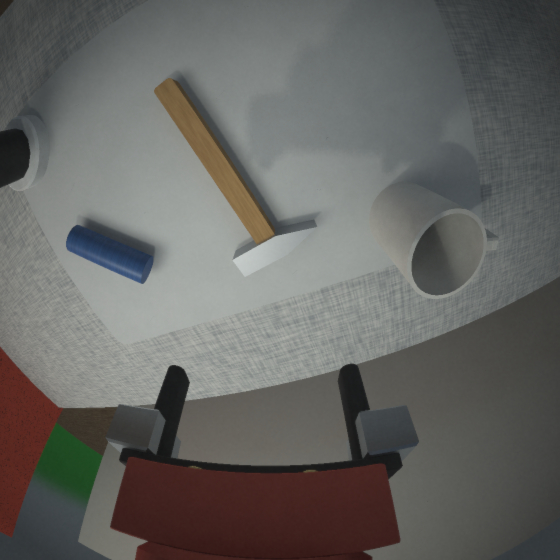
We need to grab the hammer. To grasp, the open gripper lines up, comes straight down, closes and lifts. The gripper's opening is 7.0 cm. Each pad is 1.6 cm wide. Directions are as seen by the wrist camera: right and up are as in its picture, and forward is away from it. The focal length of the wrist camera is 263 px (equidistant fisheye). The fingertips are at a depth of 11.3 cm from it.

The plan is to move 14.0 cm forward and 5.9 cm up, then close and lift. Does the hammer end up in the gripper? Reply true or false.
false

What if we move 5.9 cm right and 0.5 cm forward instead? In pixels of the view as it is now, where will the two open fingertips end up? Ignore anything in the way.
(314, 375) and (441, 361)

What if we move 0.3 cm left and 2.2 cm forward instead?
(195, 361) and (324, 361)
